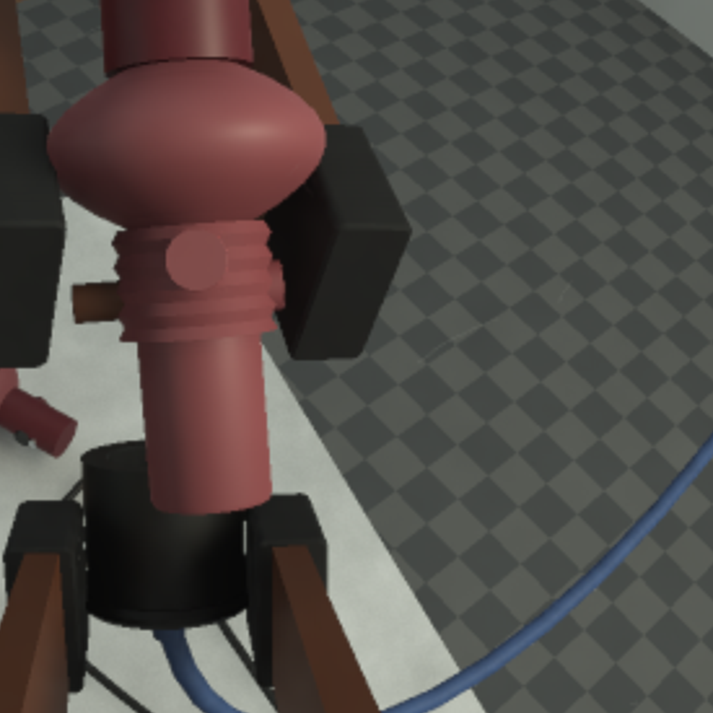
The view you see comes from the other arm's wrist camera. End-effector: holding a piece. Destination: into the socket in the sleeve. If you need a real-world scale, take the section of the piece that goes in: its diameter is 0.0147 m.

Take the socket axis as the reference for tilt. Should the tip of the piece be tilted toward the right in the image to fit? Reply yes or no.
no
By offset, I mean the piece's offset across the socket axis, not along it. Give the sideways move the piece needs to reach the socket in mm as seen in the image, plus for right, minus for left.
-6.5 mm
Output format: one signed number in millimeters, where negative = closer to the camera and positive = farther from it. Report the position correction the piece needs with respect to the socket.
40.4
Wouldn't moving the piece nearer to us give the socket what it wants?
No
